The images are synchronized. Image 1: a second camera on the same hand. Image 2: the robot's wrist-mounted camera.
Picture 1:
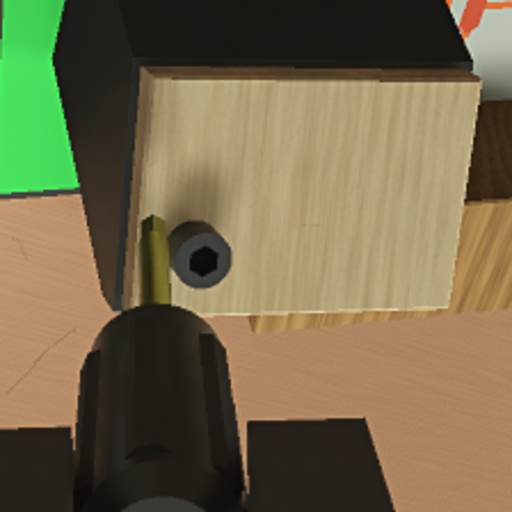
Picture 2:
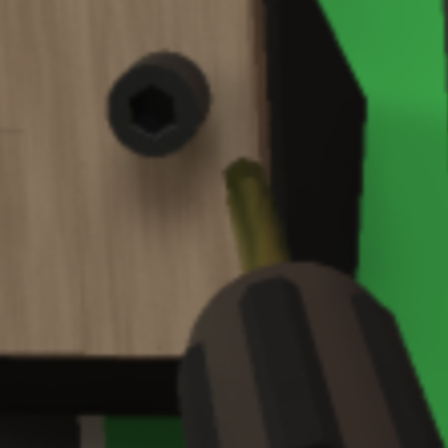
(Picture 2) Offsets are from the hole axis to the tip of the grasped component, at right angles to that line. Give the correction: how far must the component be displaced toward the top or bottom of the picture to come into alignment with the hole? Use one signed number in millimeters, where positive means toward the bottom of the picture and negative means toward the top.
-7 mm

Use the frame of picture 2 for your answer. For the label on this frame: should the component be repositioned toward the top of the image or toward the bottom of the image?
Top

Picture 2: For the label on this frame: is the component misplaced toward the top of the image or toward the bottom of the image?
Bottom

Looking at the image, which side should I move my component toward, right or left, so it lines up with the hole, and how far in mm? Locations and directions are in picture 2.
Left, 12 mm

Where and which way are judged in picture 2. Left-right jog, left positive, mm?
12 mm

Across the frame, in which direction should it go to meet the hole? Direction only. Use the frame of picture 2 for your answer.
left

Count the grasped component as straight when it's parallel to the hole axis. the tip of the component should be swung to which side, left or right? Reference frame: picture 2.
right

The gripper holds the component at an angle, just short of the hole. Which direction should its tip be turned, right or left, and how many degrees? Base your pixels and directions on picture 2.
Right, 15 degrees

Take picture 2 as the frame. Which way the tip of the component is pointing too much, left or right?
It points too much to the left.
